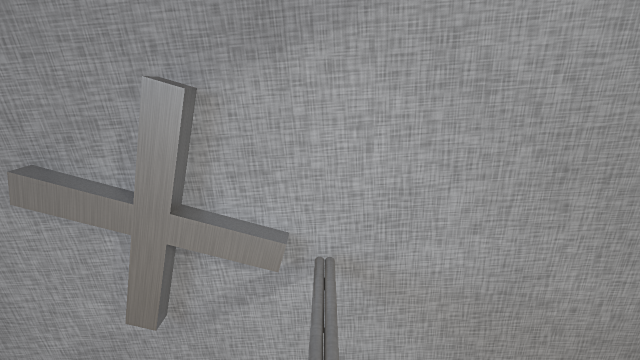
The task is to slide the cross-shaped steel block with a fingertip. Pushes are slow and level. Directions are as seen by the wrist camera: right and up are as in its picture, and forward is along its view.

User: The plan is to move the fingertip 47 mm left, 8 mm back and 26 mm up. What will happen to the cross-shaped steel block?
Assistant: It slides, and turns counterclockwise by about 10° (seen from above).

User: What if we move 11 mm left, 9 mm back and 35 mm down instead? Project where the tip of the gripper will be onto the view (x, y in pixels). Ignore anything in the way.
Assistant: [304, 330]

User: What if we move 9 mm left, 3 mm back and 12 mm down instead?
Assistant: [310, 285]
